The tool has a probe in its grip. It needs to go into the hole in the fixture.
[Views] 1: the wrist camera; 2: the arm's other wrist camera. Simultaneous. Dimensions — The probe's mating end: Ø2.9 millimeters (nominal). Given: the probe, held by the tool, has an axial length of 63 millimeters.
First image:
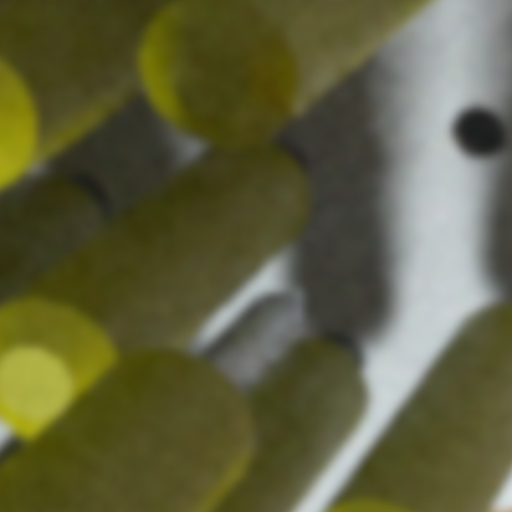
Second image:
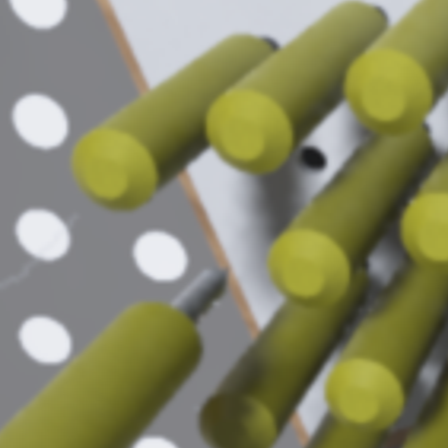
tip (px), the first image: (297, 293)
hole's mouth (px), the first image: (478, 132)
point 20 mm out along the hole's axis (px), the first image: (414, 203)
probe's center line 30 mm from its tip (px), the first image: (107, 491)
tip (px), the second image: (226, 269)
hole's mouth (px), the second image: (312, 160)
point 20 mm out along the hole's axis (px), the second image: (263, 212)
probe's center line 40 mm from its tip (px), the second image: (78, 429)
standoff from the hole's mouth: 39.6 mm
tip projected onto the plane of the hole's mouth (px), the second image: (329, 156)
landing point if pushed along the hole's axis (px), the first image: (446, 137)
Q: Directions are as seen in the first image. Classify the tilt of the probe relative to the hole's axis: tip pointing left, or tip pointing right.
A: right
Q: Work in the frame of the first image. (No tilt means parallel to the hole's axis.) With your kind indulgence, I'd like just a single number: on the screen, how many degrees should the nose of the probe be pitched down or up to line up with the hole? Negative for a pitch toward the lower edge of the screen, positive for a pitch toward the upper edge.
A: -2°
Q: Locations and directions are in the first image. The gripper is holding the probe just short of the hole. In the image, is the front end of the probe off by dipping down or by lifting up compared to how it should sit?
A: up
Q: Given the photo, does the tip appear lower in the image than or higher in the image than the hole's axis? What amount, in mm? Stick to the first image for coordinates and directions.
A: lower, 0.3 mm
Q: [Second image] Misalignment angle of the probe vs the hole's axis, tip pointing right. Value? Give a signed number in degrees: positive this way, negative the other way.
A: -2
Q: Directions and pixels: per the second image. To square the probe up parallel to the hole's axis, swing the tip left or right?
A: right
